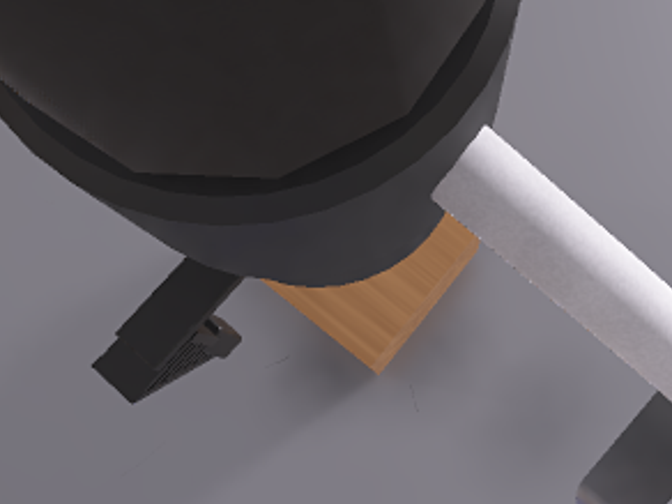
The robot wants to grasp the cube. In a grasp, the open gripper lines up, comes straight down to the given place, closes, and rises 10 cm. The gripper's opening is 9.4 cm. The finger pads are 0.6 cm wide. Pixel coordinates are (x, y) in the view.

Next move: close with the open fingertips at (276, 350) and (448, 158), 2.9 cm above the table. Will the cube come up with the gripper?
Yes
